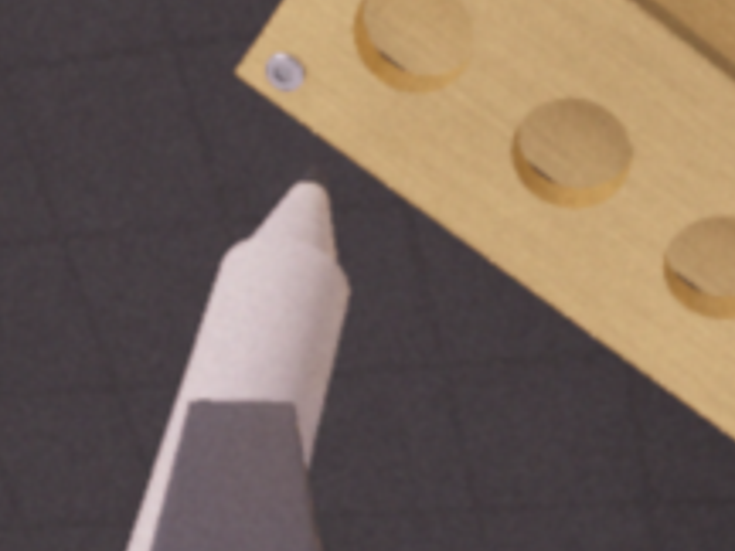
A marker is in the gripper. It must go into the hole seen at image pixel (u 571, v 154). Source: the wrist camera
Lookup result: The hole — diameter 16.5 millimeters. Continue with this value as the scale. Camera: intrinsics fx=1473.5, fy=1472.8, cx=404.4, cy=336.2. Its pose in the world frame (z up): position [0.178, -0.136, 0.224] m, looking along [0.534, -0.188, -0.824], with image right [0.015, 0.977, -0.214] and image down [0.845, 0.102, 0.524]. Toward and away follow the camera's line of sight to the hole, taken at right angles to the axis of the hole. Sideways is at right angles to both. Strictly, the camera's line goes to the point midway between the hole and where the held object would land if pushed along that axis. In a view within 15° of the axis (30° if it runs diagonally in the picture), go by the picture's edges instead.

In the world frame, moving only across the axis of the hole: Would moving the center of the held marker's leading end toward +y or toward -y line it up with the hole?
+y
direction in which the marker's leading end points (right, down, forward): [0.14, -0.73, 0.67]
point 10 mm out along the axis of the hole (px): [562, 186]
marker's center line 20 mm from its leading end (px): [287, 274]
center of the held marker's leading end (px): [317, 170]
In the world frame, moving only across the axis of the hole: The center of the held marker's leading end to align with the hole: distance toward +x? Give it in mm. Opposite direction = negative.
0.0
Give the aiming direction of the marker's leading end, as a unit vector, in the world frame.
[-0.25, -0.06, -0.97]
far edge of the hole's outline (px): [546, 202]
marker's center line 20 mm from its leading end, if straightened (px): [274, 240]
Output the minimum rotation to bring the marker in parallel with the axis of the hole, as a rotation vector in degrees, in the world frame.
[3, -15, 0]
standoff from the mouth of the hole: 11.0 mm
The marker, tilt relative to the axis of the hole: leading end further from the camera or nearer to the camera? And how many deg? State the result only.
12.5 degrees nearer
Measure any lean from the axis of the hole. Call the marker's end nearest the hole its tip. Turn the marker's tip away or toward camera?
away
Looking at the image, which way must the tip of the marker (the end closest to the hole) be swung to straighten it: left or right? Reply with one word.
right
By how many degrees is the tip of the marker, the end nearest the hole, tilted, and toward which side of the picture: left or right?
8.6° to the left
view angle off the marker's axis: 42.3 degrees
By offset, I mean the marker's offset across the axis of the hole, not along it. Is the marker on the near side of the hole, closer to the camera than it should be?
No
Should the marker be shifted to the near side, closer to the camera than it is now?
Yes
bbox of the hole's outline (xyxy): [511, 97, 632, 208]
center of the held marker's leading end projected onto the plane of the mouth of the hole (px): [337, 136]
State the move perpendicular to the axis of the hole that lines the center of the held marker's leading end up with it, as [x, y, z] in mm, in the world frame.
[0.0, 32.7, 0.0]
